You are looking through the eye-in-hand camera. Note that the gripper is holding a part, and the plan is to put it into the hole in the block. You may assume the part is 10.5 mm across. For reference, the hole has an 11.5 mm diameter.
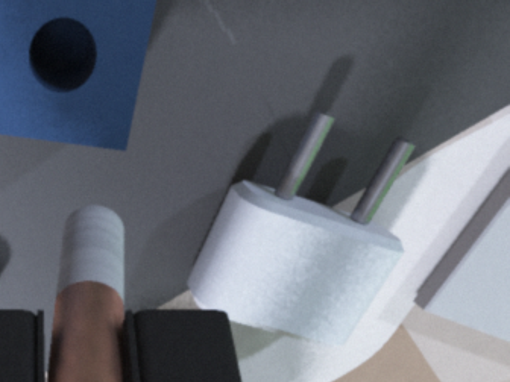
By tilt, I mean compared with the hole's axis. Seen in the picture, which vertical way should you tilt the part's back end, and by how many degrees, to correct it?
Up, 16°
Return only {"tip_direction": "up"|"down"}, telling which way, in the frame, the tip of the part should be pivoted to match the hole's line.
{"tip_direction": "down"}
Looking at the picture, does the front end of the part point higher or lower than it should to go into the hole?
higher
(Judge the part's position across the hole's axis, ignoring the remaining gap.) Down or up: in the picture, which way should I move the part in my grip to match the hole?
up
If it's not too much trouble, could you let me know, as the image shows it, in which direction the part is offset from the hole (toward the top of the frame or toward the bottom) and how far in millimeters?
Toward the bottom of the frame, 26.6 mm
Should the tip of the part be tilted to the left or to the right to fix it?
The tip should be tilted to the left.
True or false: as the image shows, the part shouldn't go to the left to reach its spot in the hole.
False
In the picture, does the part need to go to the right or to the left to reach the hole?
It needs to go to the left.
